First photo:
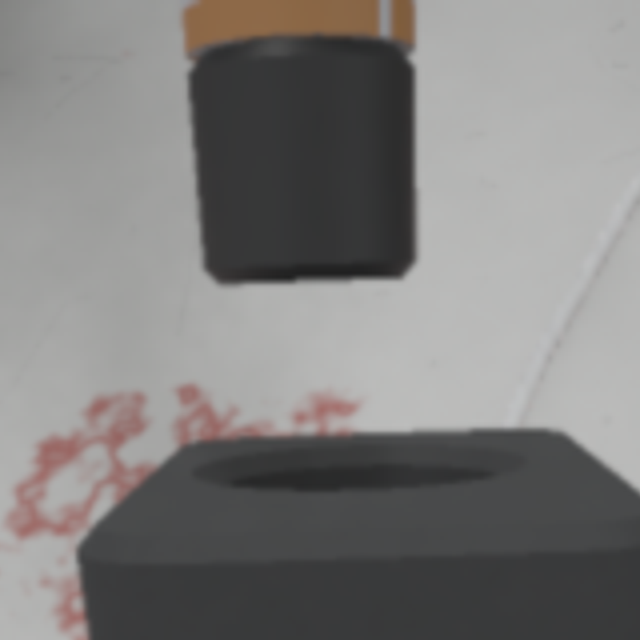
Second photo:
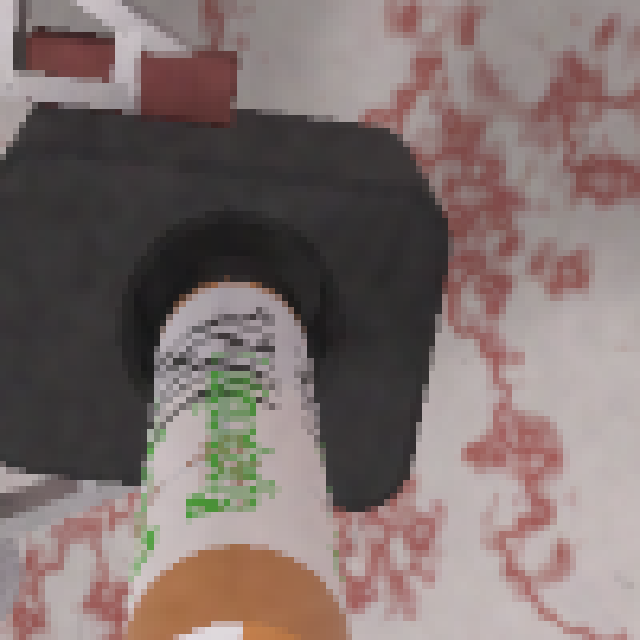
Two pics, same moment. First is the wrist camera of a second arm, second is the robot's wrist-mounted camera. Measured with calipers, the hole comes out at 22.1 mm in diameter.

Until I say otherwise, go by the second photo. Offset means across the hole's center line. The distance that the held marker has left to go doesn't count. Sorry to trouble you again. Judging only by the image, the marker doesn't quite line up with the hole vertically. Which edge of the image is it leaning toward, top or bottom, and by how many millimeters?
Top, 3 mm

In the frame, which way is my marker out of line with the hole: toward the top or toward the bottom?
top
